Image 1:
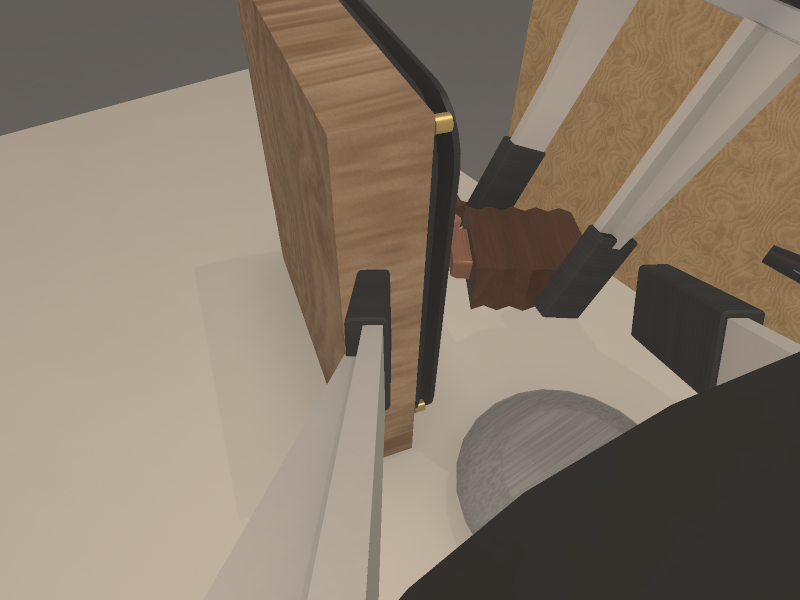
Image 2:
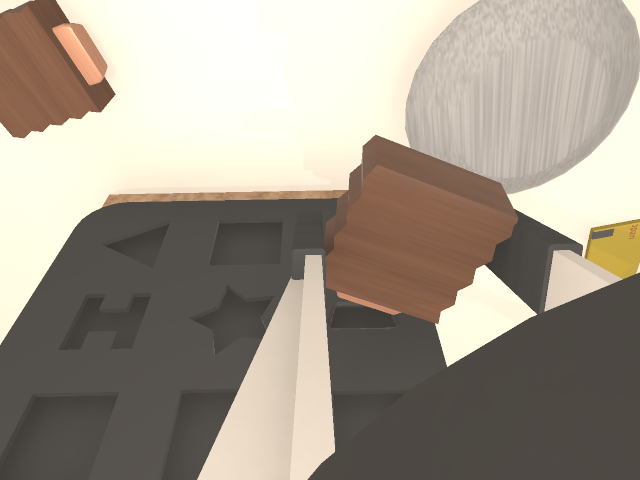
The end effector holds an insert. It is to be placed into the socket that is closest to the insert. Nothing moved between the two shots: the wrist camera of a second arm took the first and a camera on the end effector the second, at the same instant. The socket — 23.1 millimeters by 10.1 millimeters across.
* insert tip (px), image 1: (449, 254)
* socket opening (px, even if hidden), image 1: (417, 267)
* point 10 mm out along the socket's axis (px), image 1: (442, 261)
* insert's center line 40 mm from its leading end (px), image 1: (554, 257)
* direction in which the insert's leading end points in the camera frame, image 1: [-1.00, -0.02, -0.03]
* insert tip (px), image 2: (366, 296)
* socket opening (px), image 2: (362, 314)
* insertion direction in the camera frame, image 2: [0.01, 0.76, 0.65]
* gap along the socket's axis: 12.9 mm
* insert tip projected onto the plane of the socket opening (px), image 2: (364, 321)
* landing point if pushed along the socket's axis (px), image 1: (418, 262)
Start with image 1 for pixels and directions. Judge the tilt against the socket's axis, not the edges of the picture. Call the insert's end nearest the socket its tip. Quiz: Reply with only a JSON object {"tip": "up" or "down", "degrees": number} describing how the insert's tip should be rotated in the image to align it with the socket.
{"tip": "down", "degrees": 15}
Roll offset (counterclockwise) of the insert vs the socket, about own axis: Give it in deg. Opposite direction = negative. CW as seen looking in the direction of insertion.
-6
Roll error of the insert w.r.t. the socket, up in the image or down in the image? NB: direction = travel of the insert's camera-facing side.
up
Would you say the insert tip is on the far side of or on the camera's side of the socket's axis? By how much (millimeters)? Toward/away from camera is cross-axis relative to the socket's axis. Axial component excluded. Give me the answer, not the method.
camera's side, 2.2 mm
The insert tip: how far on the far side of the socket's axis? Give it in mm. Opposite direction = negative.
-2.2
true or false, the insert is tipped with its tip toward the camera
false
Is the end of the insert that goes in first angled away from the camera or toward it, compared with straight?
away
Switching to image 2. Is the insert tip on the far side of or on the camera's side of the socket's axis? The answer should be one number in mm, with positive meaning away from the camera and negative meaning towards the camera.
-2.8
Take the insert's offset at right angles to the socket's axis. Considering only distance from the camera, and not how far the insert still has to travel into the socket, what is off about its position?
It is too close to the camera
